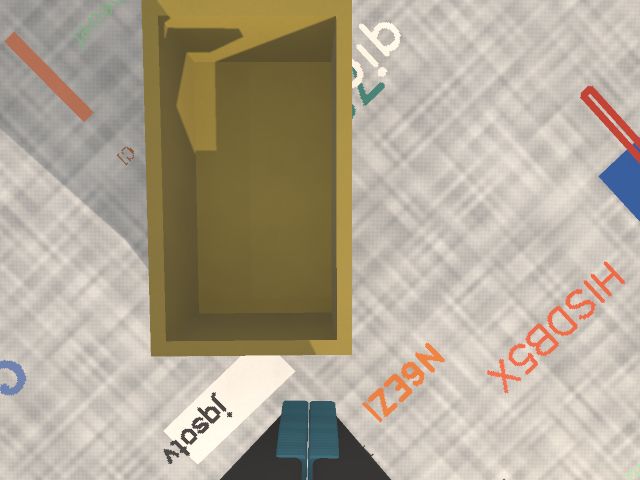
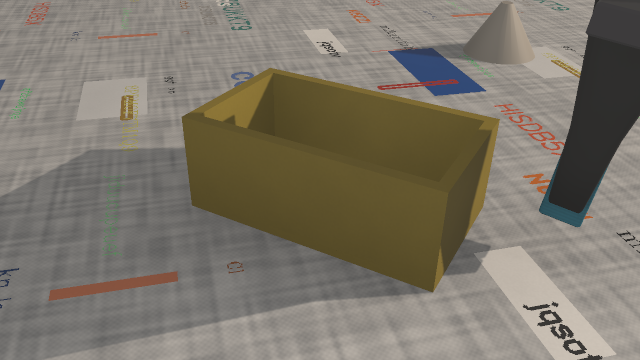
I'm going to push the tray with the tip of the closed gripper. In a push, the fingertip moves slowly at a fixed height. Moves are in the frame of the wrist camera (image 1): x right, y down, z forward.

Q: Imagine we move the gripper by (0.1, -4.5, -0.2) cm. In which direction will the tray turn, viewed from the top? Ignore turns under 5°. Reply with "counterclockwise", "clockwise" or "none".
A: counterclockwise

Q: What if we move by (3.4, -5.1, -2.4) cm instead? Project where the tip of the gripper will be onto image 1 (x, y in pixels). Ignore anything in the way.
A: (442, 259)

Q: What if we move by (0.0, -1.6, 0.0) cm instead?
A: (308, 367)
